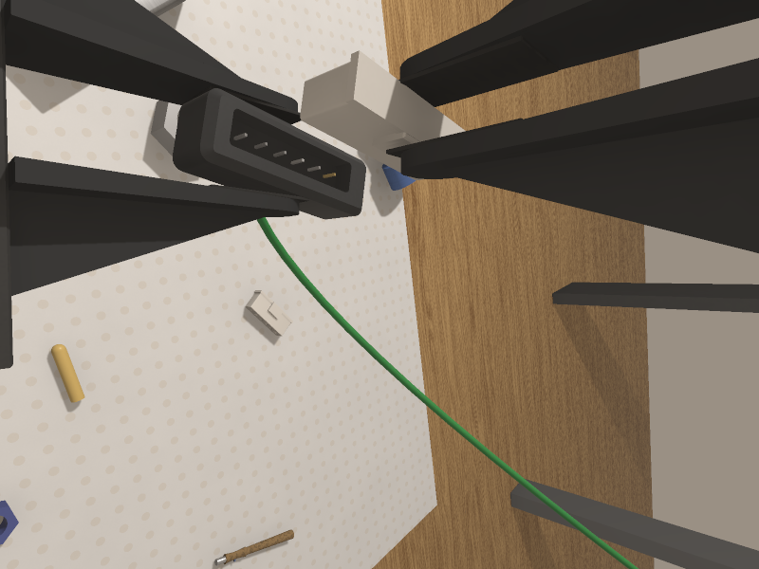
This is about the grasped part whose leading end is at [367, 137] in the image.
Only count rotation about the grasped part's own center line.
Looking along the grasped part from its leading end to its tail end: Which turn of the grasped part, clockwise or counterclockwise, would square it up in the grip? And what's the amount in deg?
Clockwise, 10°
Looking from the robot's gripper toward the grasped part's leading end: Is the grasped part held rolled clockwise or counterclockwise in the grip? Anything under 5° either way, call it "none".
Clockwise
